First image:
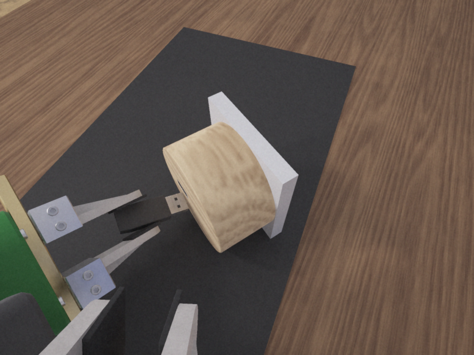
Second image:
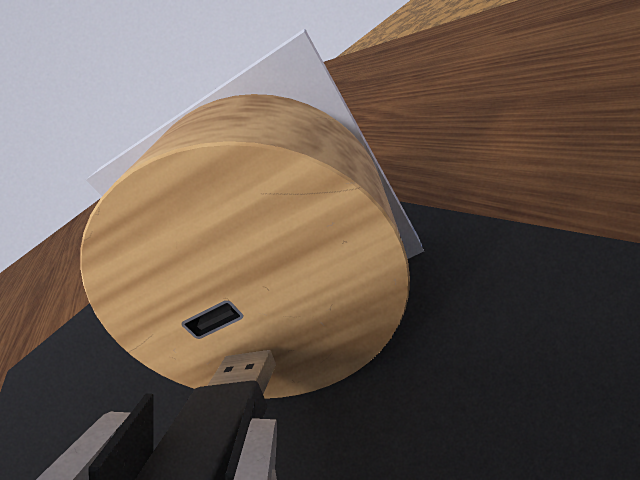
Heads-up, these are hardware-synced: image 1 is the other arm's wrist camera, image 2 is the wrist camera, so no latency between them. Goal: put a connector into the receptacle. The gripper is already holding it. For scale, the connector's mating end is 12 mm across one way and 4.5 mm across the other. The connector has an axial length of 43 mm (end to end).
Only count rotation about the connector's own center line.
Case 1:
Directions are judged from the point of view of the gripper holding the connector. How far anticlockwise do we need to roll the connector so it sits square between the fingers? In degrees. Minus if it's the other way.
-20

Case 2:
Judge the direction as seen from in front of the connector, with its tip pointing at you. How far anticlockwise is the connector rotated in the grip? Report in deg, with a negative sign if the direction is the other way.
-20

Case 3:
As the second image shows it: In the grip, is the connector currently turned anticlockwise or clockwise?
Anticlockwise

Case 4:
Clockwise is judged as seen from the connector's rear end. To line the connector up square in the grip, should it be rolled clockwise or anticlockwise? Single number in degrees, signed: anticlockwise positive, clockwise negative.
-20
